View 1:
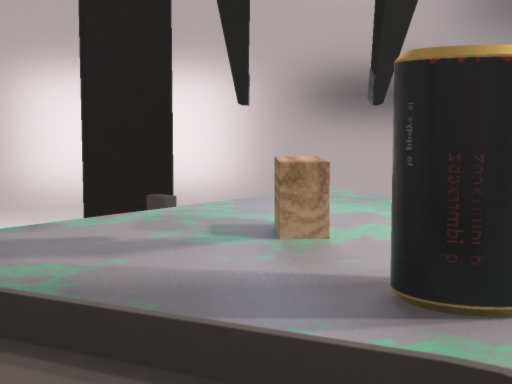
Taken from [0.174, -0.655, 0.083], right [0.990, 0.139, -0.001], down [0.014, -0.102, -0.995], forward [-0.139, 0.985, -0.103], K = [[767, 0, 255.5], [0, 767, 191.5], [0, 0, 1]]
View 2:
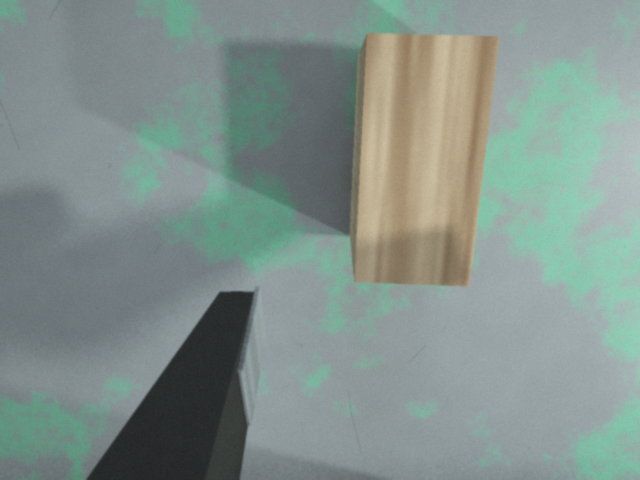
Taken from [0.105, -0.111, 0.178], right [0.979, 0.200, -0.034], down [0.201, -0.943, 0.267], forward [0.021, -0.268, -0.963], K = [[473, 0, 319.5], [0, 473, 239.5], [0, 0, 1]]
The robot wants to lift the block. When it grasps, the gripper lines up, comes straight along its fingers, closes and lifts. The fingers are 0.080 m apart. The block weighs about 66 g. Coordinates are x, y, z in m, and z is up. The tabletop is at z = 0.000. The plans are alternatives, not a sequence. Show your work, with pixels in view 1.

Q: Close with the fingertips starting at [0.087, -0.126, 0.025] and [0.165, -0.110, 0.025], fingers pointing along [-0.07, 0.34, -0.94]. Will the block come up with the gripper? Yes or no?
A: Open fingertips: [237, 196] and [350, 195]
Their height above the table: 0.025 m
Way in: clear.
The fingers overlap it by 0.031 m from their tips.
Width at the pads: 0.032 m
Once gripped, the pads press on it head-on.
Weight: about 66 g
Center of mass: [300, 195]
The pads can hold that.
Answer: Yes

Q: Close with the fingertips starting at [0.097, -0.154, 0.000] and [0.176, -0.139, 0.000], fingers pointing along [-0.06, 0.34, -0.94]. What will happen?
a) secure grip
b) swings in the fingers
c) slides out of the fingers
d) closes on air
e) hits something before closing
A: Open fingertips: [246, 238] and [365, 237]
Their height above the table: 0.000 m
Way in: a finger hits the table at [245, 240].
Answer: e

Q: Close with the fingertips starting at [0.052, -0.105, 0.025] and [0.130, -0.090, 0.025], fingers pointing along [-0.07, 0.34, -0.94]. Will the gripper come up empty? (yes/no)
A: Open fingertips: [195, 193] and [303, 192]
Their height above the table: 0.025 m
Way in: a finger hits the block at [307, 158].
Answer: yes

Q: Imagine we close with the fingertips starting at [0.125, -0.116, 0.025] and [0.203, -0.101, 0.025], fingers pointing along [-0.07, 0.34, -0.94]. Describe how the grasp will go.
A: Open fingertips: [292, 195] and [404, 194]
Their height above the table: 0.025 m
Way in: a finger hits the block at [294, 160].
Answer: A finger hits the block on the way in.
